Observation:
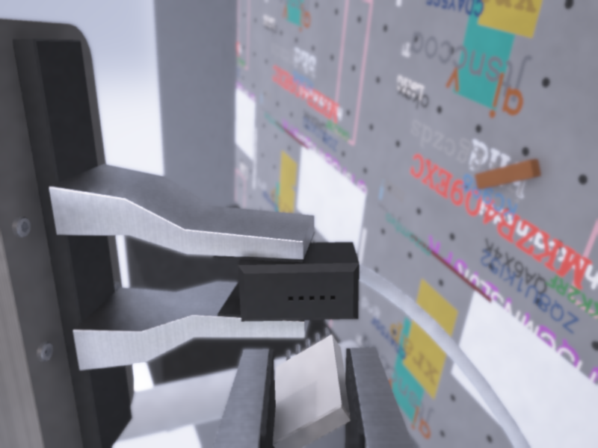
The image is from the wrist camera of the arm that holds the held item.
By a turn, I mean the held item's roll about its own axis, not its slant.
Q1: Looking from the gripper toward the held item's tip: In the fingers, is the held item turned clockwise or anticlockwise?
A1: Anticlockwise
